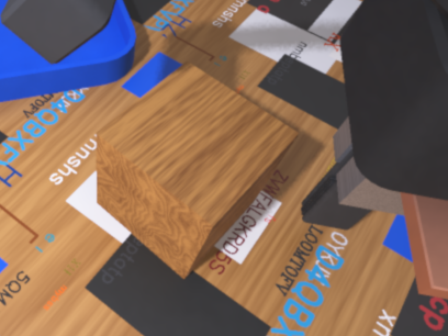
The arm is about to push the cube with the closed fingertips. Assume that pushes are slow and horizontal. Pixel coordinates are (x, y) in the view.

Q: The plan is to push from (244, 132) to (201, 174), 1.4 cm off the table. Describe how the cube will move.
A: It slides along with almost no turn.
